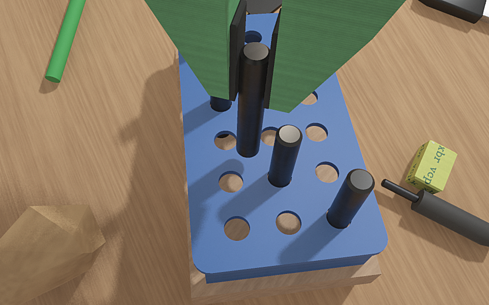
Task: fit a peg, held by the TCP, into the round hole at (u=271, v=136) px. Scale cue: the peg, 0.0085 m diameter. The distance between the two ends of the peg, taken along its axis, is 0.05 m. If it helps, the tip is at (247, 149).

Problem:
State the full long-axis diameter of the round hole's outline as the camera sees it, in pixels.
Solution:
23
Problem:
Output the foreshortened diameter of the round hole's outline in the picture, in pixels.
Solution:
19
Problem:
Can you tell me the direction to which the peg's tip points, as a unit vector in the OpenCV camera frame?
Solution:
[-0.04, 0.52, 0.86]
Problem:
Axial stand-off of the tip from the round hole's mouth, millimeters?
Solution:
7.0 mm
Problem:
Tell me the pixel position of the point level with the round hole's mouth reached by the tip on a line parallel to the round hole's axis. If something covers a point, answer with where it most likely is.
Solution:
(246, 158)
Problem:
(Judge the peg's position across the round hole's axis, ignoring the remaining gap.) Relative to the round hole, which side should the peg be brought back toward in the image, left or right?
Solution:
Right
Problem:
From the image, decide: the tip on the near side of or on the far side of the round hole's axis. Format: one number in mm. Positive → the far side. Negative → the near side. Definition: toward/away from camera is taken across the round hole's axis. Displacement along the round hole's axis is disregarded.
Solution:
-11.8
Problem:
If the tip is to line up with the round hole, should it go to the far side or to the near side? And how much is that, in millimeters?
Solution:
11.8 mm to the far side
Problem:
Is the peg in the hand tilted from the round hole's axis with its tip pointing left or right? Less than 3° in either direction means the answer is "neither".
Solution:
neither
